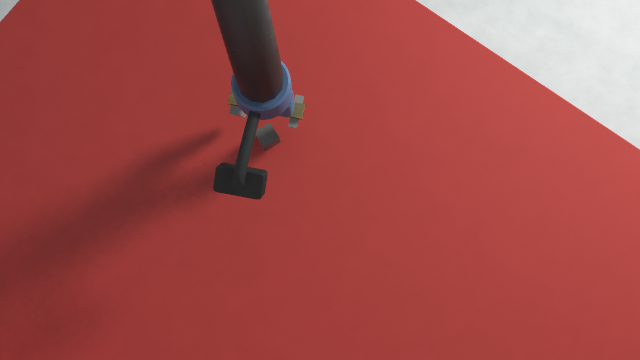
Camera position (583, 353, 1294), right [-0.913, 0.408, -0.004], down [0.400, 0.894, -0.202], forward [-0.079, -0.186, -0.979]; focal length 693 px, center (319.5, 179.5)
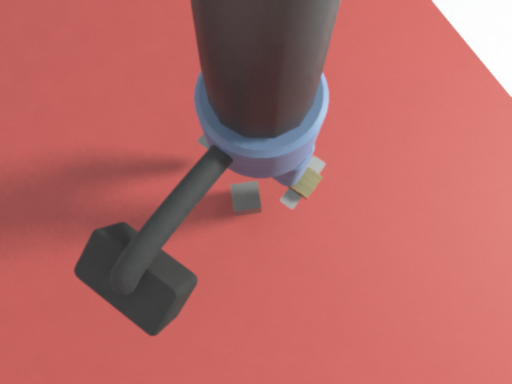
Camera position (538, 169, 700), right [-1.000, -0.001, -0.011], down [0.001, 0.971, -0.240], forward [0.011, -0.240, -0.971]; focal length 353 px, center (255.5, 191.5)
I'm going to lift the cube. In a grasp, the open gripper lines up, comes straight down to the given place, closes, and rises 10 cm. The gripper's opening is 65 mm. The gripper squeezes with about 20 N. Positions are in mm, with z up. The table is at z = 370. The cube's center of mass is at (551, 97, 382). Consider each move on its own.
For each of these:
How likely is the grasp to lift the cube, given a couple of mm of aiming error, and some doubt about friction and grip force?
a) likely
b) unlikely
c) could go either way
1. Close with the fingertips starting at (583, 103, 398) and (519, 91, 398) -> b
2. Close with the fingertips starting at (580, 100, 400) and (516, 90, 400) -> b
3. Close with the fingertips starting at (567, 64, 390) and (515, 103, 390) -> b
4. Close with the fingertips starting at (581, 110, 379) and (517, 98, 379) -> a
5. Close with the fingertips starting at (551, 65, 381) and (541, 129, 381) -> a
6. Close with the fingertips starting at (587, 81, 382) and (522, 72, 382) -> c
